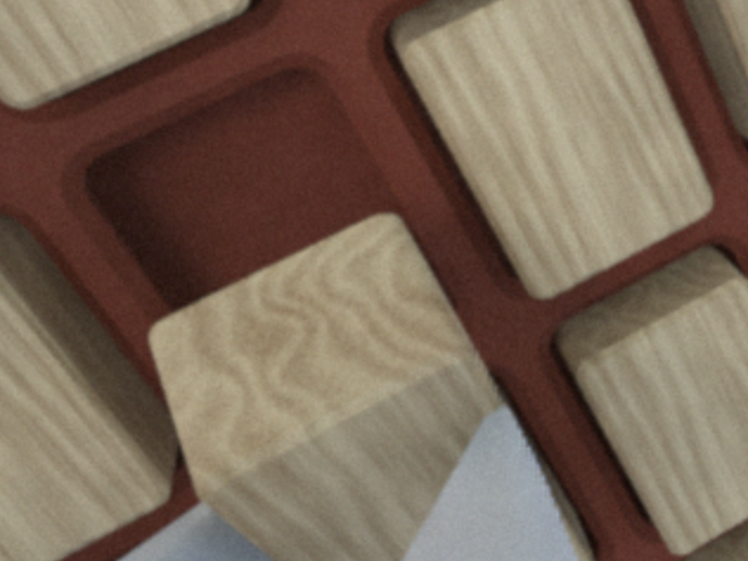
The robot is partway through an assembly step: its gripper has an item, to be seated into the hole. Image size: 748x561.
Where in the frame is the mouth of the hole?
(284, 255)
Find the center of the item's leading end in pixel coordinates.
(337, 352)
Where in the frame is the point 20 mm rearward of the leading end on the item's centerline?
(394, 485)
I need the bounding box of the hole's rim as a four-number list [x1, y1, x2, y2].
[64, 58, 469, 436]
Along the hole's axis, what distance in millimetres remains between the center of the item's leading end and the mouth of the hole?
16.2 mm
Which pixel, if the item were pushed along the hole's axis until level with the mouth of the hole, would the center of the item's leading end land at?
(332, 301)
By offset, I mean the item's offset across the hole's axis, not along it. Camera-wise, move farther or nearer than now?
Nearer
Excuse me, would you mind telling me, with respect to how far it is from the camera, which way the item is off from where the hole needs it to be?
Too far from the camera
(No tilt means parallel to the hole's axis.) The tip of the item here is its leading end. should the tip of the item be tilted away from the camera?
yes
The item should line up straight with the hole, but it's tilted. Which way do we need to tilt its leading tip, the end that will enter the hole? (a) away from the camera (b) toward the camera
a
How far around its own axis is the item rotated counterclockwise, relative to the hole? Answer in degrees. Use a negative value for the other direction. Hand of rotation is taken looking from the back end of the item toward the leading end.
-2
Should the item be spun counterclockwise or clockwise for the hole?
Counterclockwise
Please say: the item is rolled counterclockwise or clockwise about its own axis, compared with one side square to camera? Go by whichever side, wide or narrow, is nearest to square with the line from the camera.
Counterclockwise
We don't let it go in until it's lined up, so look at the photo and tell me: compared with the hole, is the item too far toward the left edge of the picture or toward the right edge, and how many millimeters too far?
Toward the right edge, 5.5 mm
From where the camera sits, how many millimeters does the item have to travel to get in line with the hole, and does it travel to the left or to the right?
5.5 mm, to the left
